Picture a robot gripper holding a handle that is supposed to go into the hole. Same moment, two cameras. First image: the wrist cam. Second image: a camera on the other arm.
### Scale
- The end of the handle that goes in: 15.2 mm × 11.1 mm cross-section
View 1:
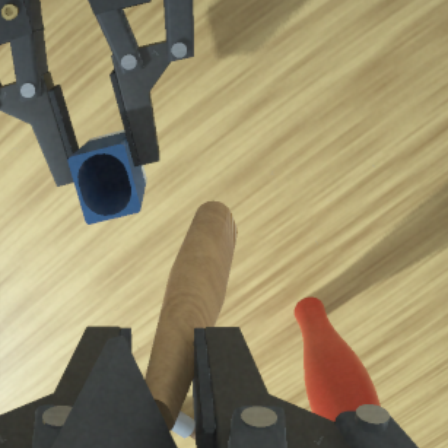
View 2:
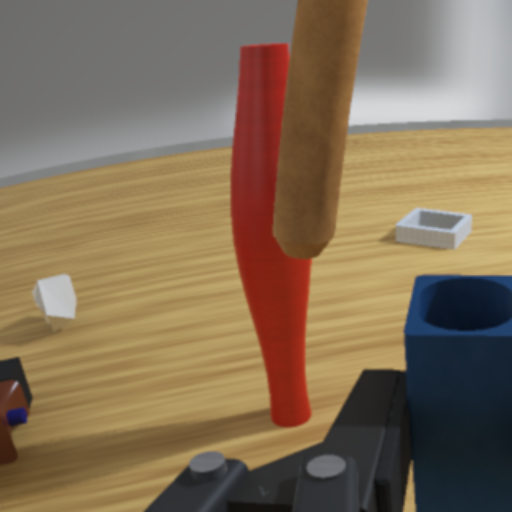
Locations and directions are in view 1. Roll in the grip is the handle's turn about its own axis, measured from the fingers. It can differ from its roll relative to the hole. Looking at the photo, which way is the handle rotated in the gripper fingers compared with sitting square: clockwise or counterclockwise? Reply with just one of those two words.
counterclockwise
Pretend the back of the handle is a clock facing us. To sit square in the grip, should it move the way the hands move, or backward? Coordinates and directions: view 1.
It should move the way the hands move, 21.9°.
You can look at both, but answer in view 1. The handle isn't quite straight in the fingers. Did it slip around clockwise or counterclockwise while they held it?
It slipped around counterclockwise, 21.9 degrees.
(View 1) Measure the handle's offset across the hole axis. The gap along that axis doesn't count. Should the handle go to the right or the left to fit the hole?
It should go to the left.
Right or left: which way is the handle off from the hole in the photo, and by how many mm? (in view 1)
Right, 33.5 mm
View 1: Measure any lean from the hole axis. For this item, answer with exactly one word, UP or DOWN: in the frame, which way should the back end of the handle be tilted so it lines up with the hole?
UP
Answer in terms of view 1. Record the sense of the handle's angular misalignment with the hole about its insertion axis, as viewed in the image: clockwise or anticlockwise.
anticlockwise
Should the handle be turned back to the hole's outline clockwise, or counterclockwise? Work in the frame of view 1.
clockwise
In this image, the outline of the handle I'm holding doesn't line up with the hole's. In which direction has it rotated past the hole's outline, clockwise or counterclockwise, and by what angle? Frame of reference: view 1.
Counterclockwise, 8.1°.
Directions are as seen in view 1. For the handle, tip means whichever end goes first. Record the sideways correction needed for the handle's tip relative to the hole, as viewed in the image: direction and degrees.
Left, 9.9°
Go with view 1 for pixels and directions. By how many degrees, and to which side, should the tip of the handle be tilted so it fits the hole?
9.9° to the left
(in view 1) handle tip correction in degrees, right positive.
-9.9
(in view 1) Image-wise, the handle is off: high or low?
Low
